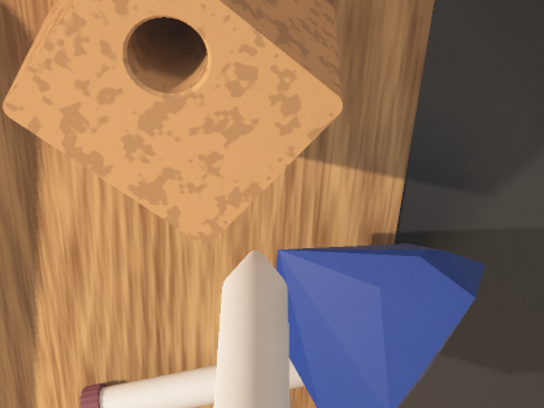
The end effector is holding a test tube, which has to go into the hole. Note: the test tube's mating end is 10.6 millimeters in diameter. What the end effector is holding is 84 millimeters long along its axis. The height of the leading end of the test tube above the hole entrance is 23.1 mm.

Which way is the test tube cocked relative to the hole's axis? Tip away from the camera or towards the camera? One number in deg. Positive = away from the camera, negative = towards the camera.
1

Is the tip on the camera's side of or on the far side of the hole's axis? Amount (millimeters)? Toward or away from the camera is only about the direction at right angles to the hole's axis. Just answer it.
far side, 22 mm
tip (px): x=255, y=256
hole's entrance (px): x=167, y=58
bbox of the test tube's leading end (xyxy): [248, 250, 263, 262]
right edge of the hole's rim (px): x=207, y=64
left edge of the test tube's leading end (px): x=248, y=255
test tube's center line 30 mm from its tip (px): x=252, y=381
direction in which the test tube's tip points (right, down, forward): [0.00, -0.64, 0.77]
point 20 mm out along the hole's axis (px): x=153, y=115
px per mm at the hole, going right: 5.9
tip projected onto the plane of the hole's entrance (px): x=259, y=181
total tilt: 1°
